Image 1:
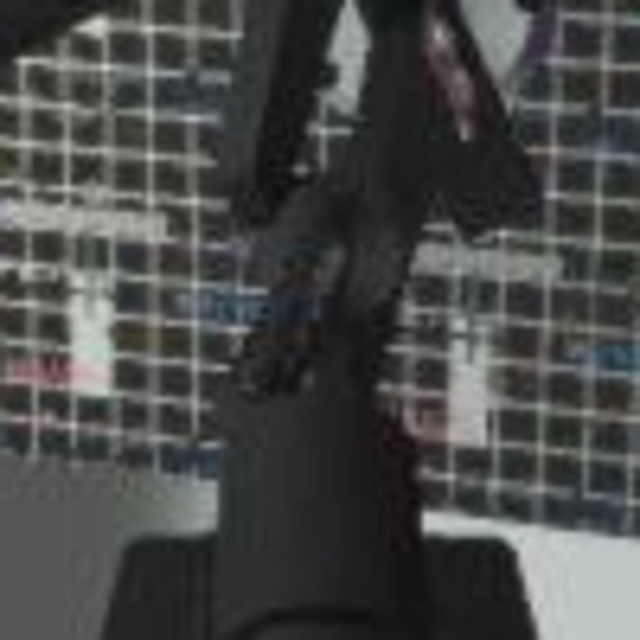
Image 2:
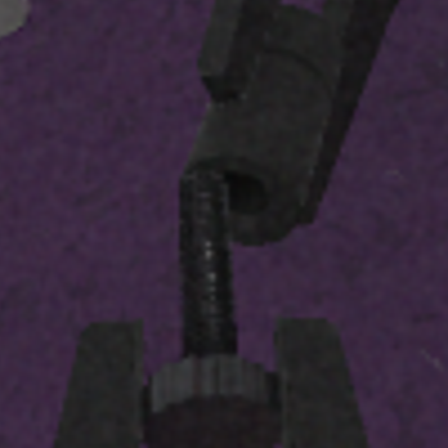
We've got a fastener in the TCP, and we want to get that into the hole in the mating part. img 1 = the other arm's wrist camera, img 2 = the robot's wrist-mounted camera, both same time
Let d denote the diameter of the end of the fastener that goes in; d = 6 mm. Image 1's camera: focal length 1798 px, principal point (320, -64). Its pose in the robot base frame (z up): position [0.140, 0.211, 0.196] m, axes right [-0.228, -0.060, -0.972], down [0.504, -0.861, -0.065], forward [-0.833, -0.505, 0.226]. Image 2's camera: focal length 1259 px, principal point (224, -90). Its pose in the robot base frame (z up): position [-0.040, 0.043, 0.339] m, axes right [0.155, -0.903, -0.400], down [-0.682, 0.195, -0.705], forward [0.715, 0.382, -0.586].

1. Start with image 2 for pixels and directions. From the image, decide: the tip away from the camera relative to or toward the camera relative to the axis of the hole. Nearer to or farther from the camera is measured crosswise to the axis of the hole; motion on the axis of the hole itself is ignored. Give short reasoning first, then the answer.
Image 2: tip at (203, 186), hole at (238, 201)
Image 1: tip at (247, 416), hole at (319, 459)
Let g be the gap along the axis, d the offset away from image 2's camera, and s the offset to the right in image 2
s ≈ -4.6 mm
In image 2 it looks -0.2 mm out along the axis: 0.72 g + 0.7 d + 0.01 s = -0.2
In image 1 it looks -5.6 mm across the axis (right is positive): 0.78 d + 0.63 s = -5.6
Solving: g = 3.2 mm, d = -3.5 mm
Answer: toward

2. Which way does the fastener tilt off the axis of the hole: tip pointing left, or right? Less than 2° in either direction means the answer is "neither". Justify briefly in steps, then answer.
Tip at (203, 186)
30 mm back along its center line: (212, 425)
If it were straight, that would be at (124, 397)
The difference has a component of 92.7 px right
At about 10.23 px/mm, that's 92.7 / 10.23 = 9.1 mm
Its back end leans asin(9.1 / 30) = 18° that way, so its tip points left
Answer: left

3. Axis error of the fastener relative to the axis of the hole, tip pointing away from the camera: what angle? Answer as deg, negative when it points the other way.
-2

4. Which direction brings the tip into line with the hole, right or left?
right
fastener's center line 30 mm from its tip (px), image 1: (330, 240)
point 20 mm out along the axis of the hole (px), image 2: (195, 330)
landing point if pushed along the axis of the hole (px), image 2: (210, 168)
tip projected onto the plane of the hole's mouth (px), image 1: (245, 447)

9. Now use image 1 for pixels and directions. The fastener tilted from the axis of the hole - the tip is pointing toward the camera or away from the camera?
toward
